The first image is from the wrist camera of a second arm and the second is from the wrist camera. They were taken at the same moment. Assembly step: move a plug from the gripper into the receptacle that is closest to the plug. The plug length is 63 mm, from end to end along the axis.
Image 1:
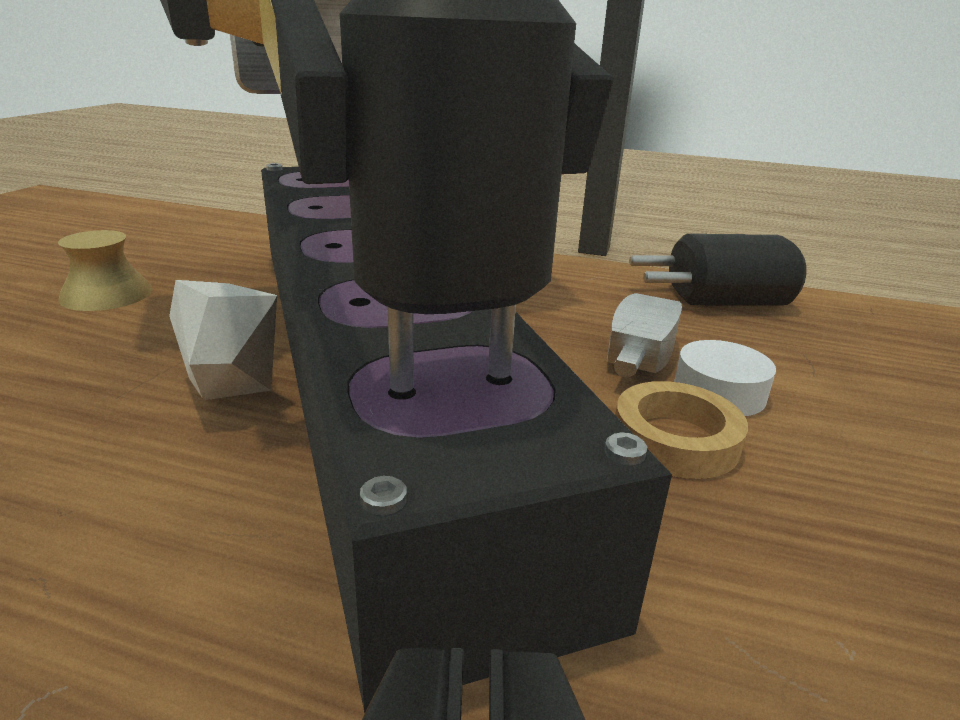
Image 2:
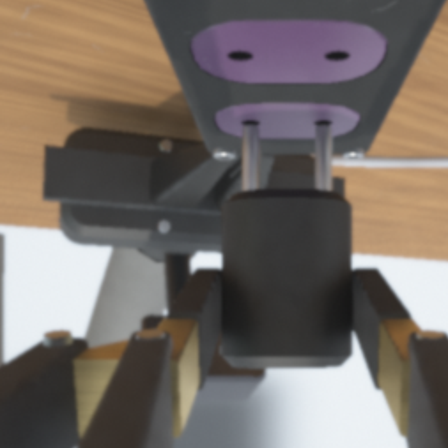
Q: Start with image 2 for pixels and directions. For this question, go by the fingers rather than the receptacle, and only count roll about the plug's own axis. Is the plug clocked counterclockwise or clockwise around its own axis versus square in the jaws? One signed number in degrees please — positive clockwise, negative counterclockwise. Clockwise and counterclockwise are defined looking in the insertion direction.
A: 0
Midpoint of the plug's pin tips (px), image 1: (451, 381)
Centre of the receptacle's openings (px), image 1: (451, 385)
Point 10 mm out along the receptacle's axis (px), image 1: (452, 337)
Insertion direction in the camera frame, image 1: [-0.04, 0.88, 0.47]
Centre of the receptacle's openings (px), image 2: (286, 123)
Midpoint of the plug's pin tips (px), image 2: (286, 126)
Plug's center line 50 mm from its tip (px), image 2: (287, 316)
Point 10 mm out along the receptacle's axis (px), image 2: (286, 160)
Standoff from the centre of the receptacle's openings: 0.9 mm
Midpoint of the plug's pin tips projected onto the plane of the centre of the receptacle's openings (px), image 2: (286, 123)
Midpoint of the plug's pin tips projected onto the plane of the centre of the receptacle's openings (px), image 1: (451, 385)
